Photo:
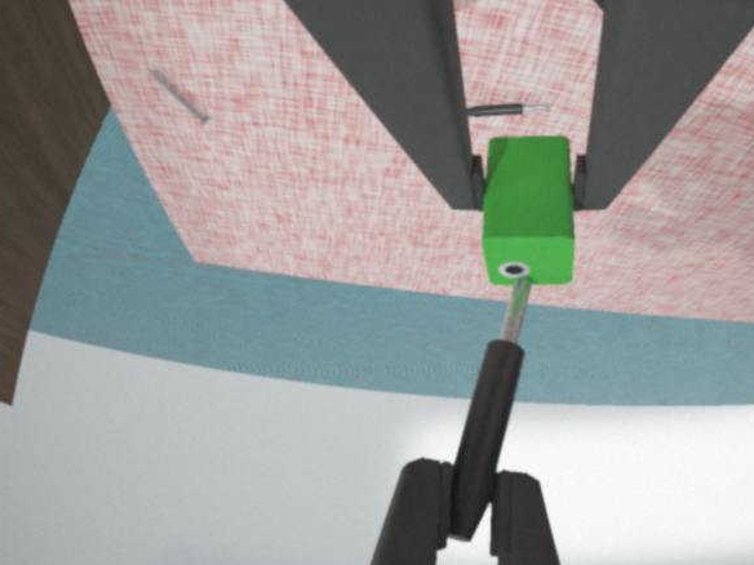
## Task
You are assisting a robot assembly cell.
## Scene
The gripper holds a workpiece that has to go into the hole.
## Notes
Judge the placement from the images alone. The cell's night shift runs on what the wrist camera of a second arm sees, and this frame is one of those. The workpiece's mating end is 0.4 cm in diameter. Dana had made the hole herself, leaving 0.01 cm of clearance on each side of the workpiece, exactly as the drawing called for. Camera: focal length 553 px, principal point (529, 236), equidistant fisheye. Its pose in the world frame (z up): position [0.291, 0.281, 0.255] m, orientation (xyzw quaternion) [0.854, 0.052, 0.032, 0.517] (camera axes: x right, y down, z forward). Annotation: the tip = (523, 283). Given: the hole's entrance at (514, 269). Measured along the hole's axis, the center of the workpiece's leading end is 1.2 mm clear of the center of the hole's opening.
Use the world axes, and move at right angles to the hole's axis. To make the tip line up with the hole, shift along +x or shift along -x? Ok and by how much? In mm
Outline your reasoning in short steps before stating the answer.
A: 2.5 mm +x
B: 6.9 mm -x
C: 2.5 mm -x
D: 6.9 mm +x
Move right ≈ -2.1 mm, along [1.00, 0.10, 0.01]
Move farther from the camera ≈ -3.8 mm, along [0.10, -0.99, 0.10]
x: -2.1 × 1.0 + -3.8 × 0.1 = -2.5 mm
Answer: C
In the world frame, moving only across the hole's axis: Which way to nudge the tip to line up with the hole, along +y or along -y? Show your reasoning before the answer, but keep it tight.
Move right ≈ -2.1 mm, along [1.00, 0.10, 0.01]
Move farther from the camera ≈ -3.8 mm, along [0.10, -0.99, 0.10]
y: -2.1 × 0.1 + -3.8 × -0.99 = 3.6 mm
Answer: +y
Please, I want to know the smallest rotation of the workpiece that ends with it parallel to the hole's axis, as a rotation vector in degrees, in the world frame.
[8, 12, -1]
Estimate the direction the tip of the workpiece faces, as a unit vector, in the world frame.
[0.23, -0.24, -0.94]
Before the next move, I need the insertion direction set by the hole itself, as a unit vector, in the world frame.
[0.02, -0.10, -0.99]
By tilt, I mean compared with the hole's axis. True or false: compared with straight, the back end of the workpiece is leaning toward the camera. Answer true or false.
true
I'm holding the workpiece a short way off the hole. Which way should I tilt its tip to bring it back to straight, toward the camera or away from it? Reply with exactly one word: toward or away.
toward
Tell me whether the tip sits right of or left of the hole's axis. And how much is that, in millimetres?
2.1 mm right
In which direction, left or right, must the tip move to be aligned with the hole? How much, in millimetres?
2.1 mm left
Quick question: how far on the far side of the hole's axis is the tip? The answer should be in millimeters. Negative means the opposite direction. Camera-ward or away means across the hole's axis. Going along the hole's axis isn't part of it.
+3.8
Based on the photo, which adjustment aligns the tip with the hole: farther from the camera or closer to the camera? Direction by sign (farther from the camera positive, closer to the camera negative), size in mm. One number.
-3.8
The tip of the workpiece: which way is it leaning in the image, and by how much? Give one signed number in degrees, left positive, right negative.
-11°
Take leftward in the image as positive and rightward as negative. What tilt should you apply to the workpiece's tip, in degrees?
11°
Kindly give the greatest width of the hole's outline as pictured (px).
19
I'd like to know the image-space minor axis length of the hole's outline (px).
10
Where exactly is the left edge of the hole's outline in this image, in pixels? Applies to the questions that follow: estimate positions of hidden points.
(504, 269)
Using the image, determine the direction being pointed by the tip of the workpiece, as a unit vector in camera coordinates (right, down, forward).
[0.19, -0.71, 0.67]
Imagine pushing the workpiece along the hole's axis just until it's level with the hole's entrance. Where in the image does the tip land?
(523, 278)
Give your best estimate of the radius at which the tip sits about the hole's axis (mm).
4.4
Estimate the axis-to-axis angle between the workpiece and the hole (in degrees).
15
